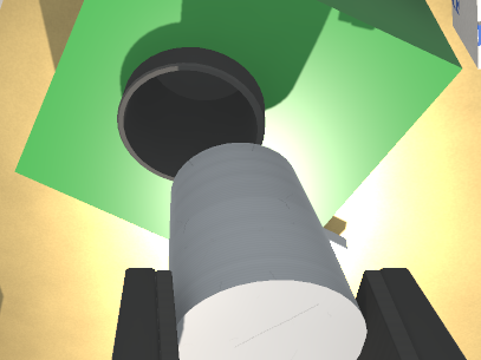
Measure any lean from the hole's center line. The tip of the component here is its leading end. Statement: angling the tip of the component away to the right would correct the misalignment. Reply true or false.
true
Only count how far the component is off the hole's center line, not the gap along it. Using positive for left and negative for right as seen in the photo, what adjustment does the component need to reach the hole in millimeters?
+10 mm
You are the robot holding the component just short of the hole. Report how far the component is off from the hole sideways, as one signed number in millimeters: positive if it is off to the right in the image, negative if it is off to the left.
+10 mm
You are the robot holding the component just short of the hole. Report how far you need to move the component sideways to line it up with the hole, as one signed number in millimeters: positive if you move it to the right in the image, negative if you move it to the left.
-10 mm
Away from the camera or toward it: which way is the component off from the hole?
away
